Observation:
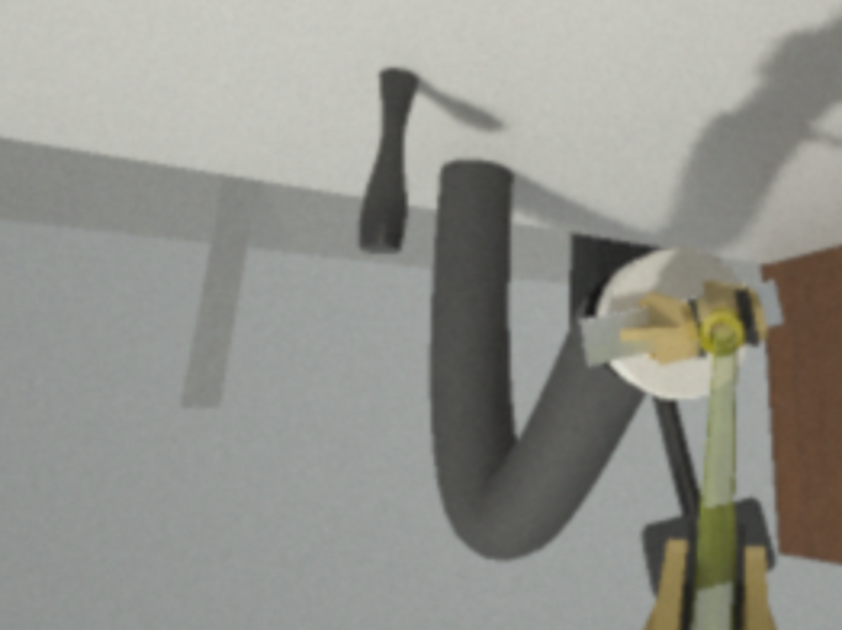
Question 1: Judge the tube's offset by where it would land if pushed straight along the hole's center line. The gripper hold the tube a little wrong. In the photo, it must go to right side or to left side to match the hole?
Left side
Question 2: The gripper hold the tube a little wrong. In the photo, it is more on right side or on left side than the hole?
Right side
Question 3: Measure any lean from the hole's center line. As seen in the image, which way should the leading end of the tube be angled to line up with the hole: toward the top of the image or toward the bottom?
bottom
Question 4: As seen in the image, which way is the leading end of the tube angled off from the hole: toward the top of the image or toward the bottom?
top
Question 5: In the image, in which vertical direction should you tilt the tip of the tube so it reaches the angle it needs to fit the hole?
Down
